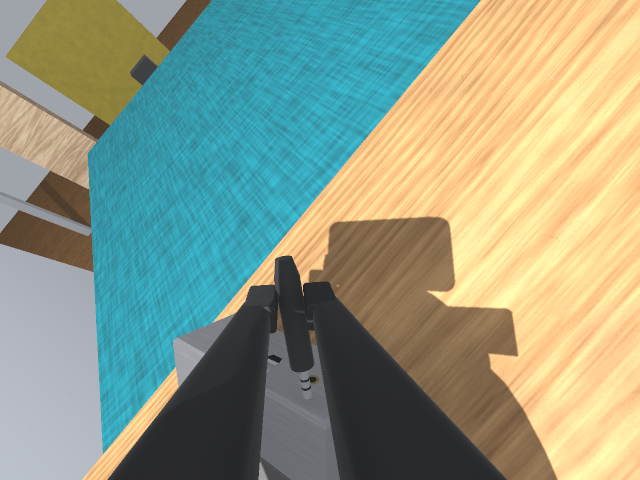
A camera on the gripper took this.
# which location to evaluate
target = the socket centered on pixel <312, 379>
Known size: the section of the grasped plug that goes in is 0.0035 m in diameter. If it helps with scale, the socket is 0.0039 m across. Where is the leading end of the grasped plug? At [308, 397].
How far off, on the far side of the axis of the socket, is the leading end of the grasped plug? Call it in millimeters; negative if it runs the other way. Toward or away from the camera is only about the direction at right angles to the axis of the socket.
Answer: -13.5
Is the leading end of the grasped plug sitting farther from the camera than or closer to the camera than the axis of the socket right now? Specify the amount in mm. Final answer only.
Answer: closer, 13.5 mm
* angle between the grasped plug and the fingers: 90 degrees
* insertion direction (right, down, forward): [0.03, 0.98, 0.20]
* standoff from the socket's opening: 1.9 mm
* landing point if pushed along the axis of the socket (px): [308, 401]
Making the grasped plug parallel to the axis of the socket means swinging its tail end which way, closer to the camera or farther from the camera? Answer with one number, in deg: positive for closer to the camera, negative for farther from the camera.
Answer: -1
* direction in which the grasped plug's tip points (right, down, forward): [0.15, 0.97, 0.21]
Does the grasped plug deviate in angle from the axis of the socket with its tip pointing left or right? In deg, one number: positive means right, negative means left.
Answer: 7
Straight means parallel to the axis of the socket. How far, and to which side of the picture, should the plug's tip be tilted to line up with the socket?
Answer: 7° to the left
